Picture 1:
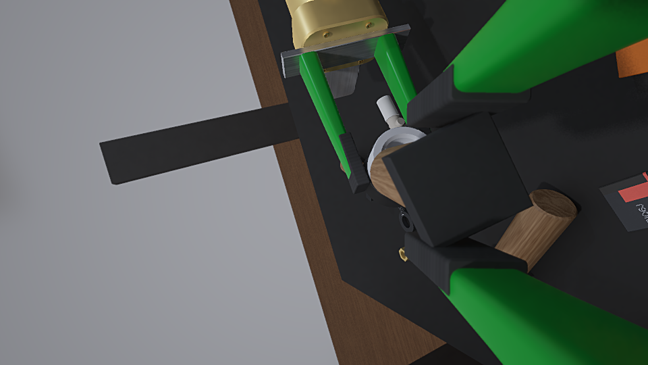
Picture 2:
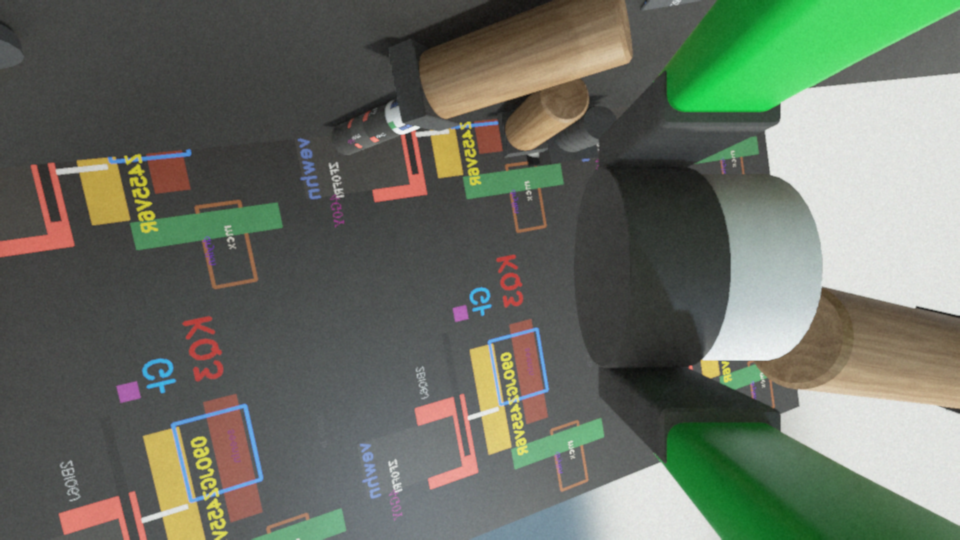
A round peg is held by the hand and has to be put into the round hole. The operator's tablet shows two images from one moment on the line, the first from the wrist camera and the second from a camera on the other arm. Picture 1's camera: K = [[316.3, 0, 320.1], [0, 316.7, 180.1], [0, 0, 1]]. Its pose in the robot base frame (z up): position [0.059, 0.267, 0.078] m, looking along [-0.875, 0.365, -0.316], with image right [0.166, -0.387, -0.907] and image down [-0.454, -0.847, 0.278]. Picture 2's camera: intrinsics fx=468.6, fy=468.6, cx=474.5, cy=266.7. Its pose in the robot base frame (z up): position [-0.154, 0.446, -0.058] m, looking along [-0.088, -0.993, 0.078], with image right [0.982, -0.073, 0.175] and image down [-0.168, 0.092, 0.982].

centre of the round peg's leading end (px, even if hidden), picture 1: (394, 172)
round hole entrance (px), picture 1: (406, 157)
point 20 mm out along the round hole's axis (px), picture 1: (417, 143)
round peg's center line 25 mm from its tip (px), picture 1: (405, 173)
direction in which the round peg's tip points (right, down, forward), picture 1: [0.03, -0.05, 1.00]
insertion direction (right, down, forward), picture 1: [-0.04, 0.32, 0.95]
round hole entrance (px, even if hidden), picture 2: (755, 266)
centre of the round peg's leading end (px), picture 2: (790, 334)
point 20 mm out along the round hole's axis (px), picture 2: (838, 266)
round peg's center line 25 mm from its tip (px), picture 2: (851, 344)
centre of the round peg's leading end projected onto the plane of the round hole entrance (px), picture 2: (727, 334)
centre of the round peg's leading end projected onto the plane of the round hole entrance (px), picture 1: (387, 181)
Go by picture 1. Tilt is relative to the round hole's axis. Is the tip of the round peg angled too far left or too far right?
Too far right
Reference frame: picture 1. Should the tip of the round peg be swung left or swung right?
It should be swung left.
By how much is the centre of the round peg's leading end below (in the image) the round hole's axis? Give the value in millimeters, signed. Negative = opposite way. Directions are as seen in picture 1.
16.5
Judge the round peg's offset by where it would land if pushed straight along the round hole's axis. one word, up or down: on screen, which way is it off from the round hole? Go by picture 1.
down
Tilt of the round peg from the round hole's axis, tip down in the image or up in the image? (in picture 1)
up
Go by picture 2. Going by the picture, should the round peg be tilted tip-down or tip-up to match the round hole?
tip-down
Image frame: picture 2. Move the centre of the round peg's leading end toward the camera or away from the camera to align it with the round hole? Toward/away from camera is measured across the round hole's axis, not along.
toward
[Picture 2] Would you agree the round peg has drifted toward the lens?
No
